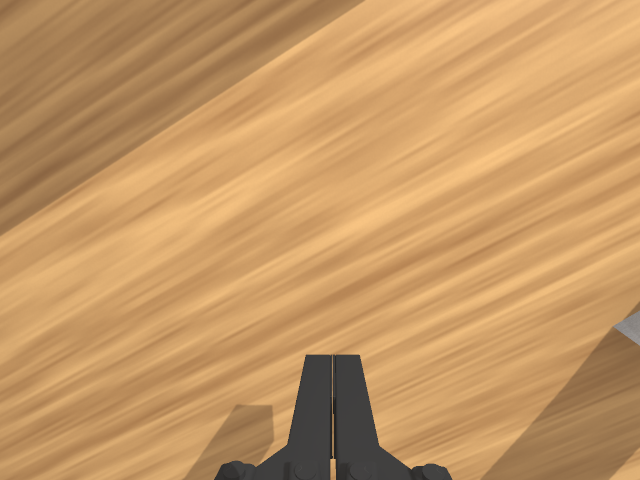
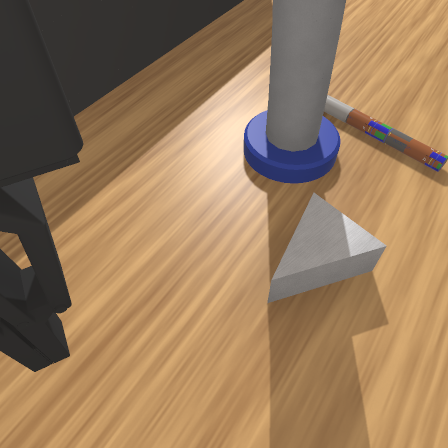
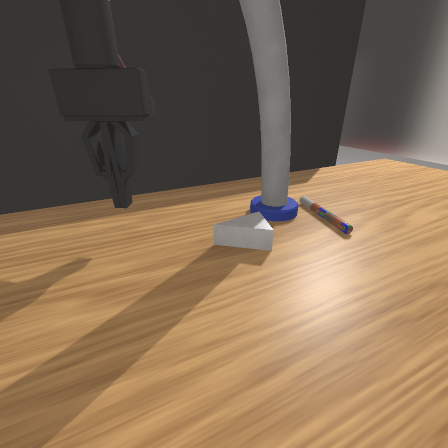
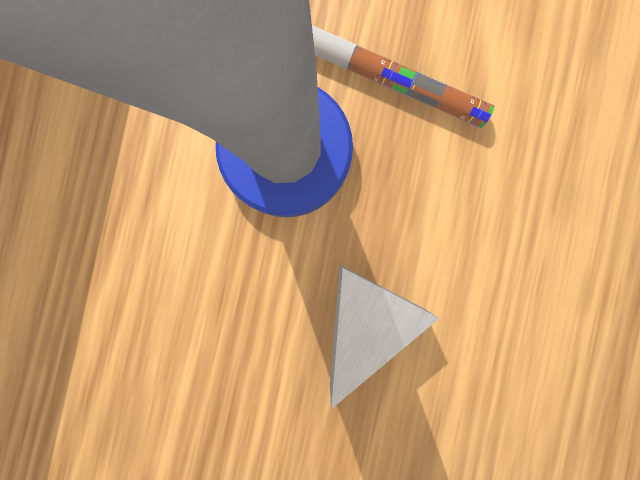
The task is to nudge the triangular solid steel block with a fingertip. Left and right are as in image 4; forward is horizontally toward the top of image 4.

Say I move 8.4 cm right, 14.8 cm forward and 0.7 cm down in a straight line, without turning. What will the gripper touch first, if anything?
Nothing
